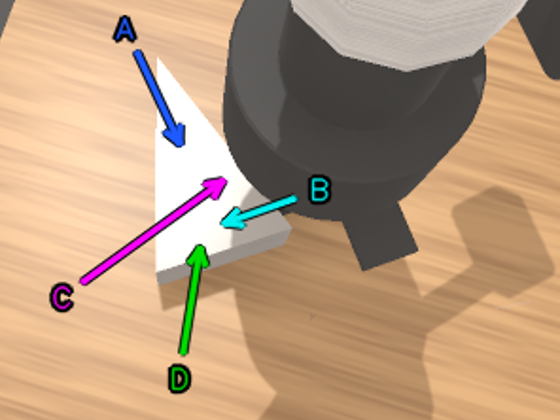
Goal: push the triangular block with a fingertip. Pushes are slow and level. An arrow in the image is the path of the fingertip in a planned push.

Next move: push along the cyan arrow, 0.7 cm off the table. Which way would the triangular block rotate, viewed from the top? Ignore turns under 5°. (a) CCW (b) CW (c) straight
b
